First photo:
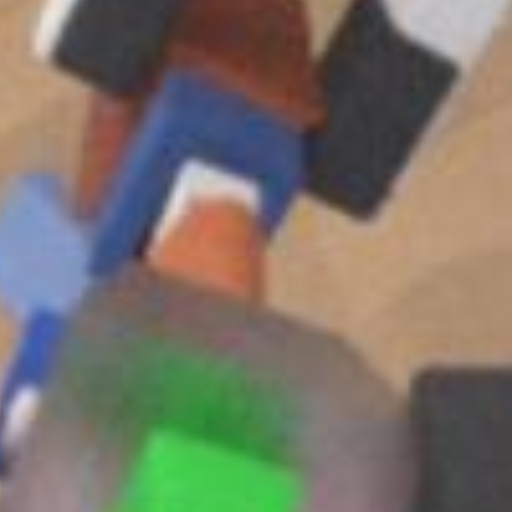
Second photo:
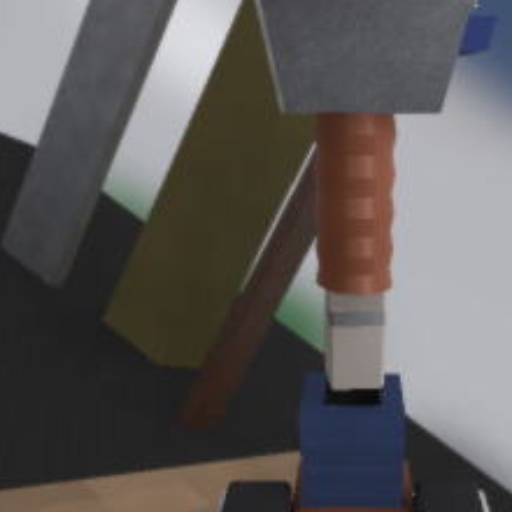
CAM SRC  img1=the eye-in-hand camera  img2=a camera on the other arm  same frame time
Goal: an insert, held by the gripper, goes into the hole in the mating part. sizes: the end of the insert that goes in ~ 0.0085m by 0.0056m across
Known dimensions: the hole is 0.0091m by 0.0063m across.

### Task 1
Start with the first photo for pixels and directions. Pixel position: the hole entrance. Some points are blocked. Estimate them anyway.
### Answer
(193, 228)
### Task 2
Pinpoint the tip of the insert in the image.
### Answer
(202, 222)
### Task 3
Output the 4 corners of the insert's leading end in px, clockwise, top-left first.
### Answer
(188, 161), (257, 187), (216, 281), (148, 256)
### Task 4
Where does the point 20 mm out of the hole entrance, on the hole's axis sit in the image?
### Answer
(190, 355)
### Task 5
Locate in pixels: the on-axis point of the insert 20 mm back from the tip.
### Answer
(196, 354)
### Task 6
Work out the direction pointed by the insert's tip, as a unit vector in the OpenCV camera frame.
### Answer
[0.02, -0.55, 0.84]
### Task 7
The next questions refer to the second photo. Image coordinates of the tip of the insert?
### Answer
(353, 377)
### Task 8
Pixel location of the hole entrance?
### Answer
(352, 391)
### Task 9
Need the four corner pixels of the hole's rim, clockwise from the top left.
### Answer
(326, 379), (379, 379), (381, 405), (323, 405)
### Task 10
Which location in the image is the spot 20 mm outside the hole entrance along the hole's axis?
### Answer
(352, 196)
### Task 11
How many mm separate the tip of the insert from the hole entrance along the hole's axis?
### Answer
2.1 mm
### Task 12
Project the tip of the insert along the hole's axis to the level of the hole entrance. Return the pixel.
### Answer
(353, 396)
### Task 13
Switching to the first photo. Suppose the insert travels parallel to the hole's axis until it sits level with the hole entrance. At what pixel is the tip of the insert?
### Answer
(202, 210)
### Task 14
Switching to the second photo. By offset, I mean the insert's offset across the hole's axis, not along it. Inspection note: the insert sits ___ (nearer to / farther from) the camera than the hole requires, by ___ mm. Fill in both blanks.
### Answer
Nearer to, 1.6 mm
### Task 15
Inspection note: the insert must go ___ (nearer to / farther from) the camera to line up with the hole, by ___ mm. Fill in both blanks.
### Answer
Farther from, 1.6 mm
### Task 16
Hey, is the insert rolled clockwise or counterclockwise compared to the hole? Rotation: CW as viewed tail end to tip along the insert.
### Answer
Counterclockwise
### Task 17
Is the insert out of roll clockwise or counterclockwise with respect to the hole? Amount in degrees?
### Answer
6.3° counterclockwise
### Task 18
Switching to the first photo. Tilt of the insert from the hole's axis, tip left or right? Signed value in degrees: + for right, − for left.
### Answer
0.9
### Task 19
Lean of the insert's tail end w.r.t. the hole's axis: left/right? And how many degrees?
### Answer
0.9° left
